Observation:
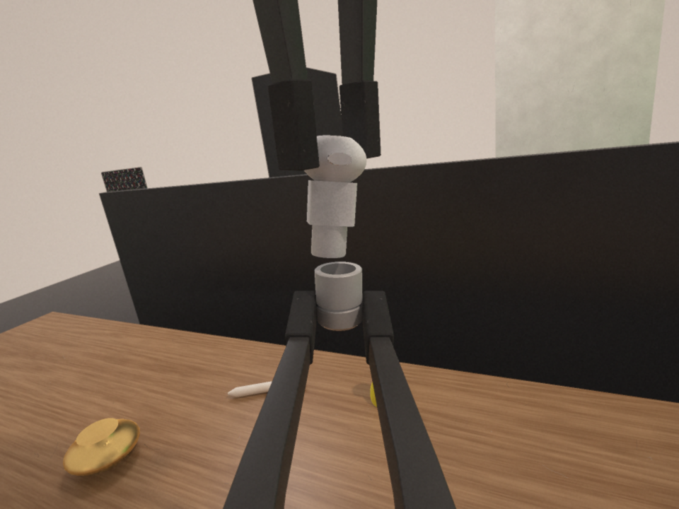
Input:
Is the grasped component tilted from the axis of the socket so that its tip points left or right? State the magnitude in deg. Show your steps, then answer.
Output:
Tip at [328, 254]
30 mm back along its center line: [332, 181]
If it were straight, that would be at [325, 181]
The difference has a component of 7.0 px right
At about 2.51 px/mm, that's 7.0 / 2.51 = 2.8 mm
Its back end leans asin(2.8 / 30) = 5° that way, so its tip points left
Answer: 5° left
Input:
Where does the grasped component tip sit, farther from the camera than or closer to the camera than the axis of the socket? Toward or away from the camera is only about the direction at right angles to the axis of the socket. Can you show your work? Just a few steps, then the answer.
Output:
Tip at [328, 254], socket at [338, 268]
Gap along the axis ≈ 5.0 mm
Pushed straight in, it lands at [328, 266]
Its miss has a component of 3.0 px farther from the camera
Scale that way ≈ 0.75 px/mm
Offset = 3.0 / 0.75 = 4.0 mm
Answer: farther
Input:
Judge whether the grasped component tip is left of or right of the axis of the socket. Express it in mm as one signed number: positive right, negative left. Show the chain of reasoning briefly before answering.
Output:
Tip at [328, 254], socket at [338, 268]
Gap along the axis ≈ 5.0 mm
Pushed straight in, it lands at [328, 266]
Its miss has a component of 9.3 px left
Scale that way ≈ 2.4 px/mm
Offset = 9.3 / 2.4 = 3.9 mm
Answer: -3.9
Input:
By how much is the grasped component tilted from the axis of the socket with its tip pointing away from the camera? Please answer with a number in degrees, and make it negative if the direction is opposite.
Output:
-5
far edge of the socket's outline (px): [337, 263]
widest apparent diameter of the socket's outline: 36 px
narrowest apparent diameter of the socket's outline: 11 px
